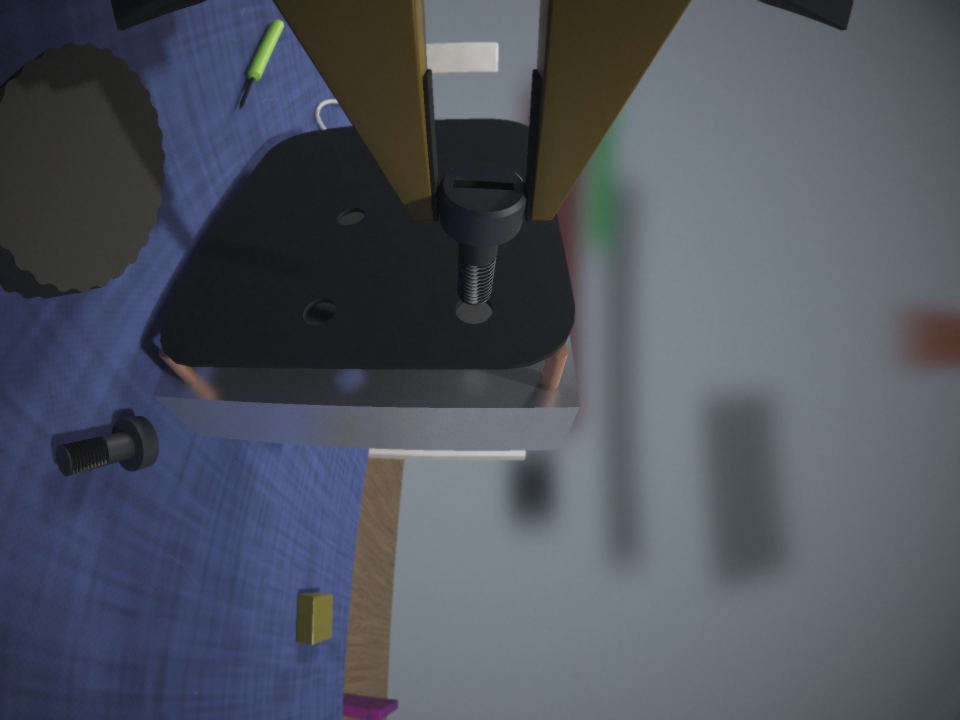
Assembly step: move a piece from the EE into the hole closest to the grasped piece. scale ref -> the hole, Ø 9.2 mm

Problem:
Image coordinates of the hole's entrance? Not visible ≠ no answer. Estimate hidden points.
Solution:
x=473, y=309
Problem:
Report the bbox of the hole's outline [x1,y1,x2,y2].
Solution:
[455, 295, 492, 323]
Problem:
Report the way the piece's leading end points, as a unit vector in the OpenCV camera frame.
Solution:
[-0.07, 0.45, 0.89]
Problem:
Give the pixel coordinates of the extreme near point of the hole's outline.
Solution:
x=474, y=323
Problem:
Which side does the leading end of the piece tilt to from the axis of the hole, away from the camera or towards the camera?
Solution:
Away
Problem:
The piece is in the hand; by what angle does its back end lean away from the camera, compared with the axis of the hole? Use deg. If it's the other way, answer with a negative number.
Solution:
-8
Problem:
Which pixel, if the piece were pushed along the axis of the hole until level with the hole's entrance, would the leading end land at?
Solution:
x=474, y=312
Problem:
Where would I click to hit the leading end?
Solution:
x=474, y=292
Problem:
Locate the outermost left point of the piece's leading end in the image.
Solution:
x=457, y=291
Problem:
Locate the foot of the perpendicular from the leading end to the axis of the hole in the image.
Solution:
x=473, y=288
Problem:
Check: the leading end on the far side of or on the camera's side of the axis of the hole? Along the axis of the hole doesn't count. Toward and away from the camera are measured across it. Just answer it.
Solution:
Camera's side
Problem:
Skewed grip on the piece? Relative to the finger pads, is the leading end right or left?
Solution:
Left
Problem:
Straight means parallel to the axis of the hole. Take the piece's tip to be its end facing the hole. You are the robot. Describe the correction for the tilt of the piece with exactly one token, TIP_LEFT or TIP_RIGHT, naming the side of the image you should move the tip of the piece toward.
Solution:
TIP_RIGHT
